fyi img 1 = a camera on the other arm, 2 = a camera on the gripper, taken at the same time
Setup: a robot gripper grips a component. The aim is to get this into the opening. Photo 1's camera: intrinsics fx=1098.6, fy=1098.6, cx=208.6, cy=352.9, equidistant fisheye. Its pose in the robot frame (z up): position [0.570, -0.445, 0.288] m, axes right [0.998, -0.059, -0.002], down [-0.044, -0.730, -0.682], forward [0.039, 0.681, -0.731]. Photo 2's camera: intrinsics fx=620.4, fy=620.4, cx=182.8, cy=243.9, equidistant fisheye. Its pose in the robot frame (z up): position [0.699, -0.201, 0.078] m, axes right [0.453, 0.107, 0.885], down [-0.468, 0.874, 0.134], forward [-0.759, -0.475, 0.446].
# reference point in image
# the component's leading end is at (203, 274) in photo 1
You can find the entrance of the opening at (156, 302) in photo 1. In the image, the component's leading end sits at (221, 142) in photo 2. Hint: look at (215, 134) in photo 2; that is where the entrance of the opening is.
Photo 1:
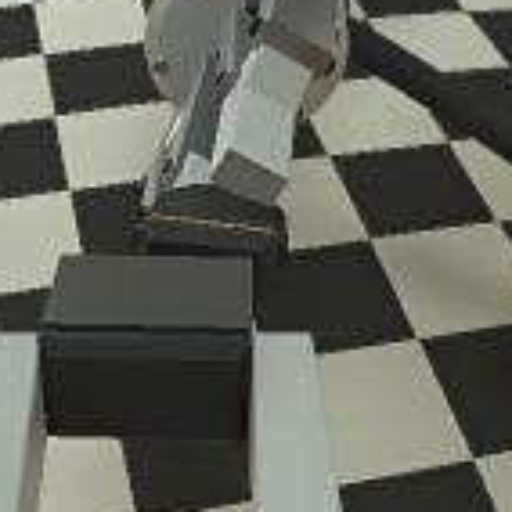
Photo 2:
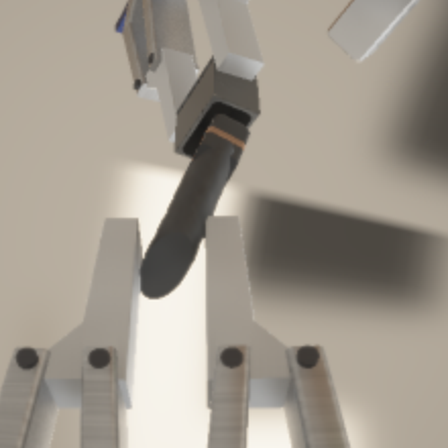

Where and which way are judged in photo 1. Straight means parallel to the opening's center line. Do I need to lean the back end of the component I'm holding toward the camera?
Yes.

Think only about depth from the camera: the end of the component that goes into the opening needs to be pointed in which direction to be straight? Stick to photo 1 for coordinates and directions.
Away from the camera

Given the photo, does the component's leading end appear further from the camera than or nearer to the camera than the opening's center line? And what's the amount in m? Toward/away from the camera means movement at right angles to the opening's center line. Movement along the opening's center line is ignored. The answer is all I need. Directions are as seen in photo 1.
Further, 0.001 m

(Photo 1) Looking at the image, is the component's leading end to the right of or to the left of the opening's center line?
Right

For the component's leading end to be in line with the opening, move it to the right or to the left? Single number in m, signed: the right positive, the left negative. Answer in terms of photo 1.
-0.007

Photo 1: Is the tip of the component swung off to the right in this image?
No.

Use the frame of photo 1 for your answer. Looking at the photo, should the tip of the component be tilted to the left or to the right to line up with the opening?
To the right.

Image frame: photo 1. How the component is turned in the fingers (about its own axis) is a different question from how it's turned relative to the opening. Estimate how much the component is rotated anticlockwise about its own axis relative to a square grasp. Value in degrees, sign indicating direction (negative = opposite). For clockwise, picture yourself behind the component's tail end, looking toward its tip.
-24
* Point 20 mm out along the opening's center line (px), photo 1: (165, 238)
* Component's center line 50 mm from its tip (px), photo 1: (219, 215)
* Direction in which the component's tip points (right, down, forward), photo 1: [-0.06, 0.31, -0.95]
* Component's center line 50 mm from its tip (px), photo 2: (173, 248)
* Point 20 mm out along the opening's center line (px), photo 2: (216, 177)
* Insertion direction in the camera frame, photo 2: [0.03, -0.78, 0.62]
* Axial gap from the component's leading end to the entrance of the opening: 0.011 m
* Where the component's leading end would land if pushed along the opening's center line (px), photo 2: (221, 118)
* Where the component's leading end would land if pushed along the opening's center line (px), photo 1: (200, 312)
